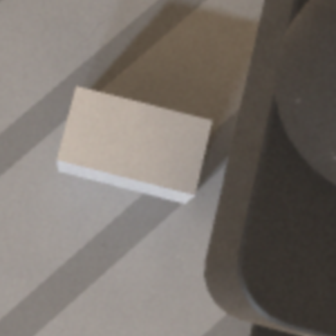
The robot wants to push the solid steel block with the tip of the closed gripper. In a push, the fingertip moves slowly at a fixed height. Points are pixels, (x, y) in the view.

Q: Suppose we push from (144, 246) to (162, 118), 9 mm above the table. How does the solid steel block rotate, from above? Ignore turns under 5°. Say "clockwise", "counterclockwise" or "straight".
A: counterclockwise
